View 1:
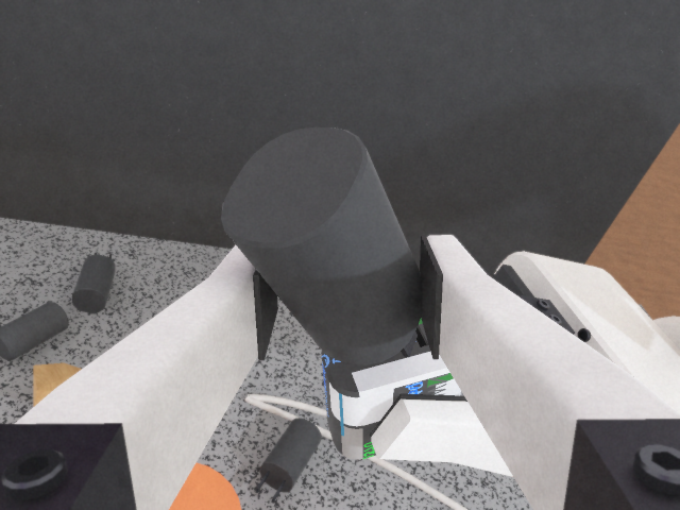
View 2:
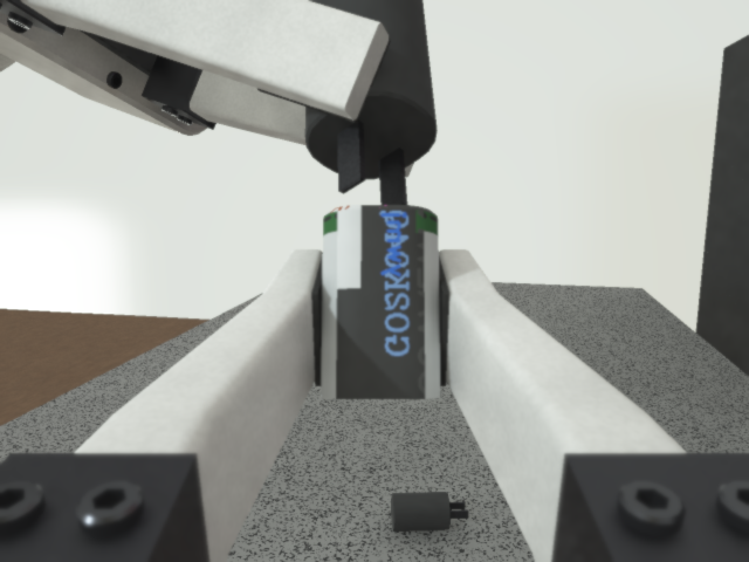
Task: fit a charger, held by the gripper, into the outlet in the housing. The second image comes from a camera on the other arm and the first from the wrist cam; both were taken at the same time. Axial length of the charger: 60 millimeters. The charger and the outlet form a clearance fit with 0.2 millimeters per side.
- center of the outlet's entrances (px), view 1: (396, 341)
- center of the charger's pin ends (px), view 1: (388, 341)
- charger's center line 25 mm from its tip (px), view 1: (356, 288)
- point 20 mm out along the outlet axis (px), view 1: (399, 290)
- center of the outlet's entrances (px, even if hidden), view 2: (392, 226)
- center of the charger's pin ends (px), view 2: (373, 200)
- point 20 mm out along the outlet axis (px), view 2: (392, 129)
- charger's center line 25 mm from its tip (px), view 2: (369, 108)
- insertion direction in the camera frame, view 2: [0.00, 0.99, -0.13]
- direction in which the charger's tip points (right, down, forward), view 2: [0.04, 0.88, -0.46]
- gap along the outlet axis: 6.3 mm
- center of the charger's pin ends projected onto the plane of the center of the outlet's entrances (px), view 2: (373, 230)
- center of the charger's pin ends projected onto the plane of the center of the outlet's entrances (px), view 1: (387, 356)

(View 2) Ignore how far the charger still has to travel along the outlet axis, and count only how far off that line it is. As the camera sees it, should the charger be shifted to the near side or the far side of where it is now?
the near side

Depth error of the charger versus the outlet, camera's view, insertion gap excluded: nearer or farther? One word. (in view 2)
farther

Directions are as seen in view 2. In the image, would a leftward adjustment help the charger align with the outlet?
No

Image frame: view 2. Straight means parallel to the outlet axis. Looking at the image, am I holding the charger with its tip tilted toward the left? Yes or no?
No

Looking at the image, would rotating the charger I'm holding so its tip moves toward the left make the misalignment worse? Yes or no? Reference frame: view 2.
No

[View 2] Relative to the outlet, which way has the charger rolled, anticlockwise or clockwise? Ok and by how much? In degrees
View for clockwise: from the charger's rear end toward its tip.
clockwise, 43 degrees

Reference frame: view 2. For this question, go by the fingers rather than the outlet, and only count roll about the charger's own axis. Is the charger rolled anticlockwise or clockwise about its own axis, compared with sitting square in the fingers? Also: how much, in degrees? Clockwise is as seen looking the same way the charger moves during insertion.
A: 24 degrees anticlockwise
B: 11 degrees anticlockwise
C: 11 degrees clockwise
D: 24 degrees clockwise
D

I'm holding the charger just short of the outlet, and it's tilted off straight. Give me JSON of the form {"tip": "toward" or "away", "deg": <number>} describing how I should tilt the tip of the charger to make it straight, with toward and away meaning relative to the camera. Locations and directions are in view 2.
{"tip": "away", "deg": 20}

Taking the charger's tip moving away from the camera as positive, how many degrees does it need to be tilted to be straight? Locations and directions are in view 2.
20°
